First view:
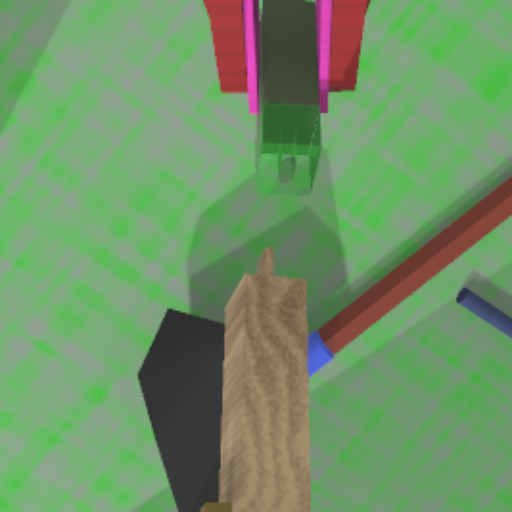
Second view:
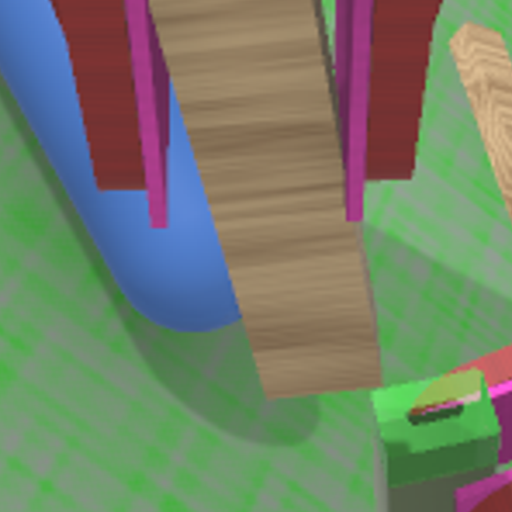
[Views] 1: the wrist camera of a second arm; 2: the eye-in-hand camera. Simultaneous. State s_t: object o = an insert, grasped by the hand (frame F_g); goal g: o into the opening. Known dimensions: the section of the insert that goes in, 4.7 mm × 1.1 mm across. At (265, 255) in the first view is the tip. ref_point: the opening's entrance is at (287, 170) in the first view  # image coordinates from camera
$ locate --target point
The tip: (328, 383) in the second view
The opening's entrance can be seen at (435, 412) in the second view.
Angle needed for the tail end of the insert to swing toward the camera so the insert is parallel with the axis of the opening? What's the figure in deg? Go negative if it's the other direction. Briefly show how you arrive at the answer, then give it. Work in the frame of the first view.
If it were straight, the insert would be seen about 60° from end-on
It's seen about 65° from end-on
Its tail end leans 65 - 60 = 5° away from the camera, so its tip points toward the camera
Answer: 5

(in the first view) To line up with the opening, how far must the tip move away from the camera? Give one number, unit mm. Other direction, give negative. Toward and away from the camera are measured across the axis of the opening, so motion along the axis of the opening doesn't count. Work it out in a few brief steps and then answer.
The first view: tip at (265, 255), opening at (287, 170)
The second view: tip at (328, 383), opening at (435, 412)
Let g be the gap along the axis, d the offset away from the first view's camera, and s the offset to the right in the first view
s ≈ -2.7 mm
In the first view it looks 10.2 mm out along the axis: 0.82 g + 0.57 d + 0.01 s = 10.2
In the second view it looks -9.4 mm across the axis (right is positive): -0.93 d + 0.38 s = -9.4
Solving: g = 6.2 mm, d = 9.0 mm
Answer: -9.0

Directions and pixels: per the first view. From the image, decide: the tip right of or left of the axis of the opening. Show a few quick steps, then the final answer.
Tip at (265, 255), opening at (287, 170)
Gap along the axis ≈ 6.2 mm
Pushed straight in, it lands at (265, 211)
Its miss has a component of 22.1 px left
Scale that way ≈ 8.14 px/mm
Offset = 22.1 / 8.14 = 2.7 mm
Answer: left
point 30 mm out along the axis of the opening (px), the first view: (291, 424)
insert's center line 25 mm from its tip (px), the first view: (263, 475)
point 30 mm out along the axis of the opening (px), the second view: (440, 220)
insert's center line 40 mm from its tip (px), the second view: (263, 103)
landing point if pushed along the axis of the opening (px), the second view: (331, 417)
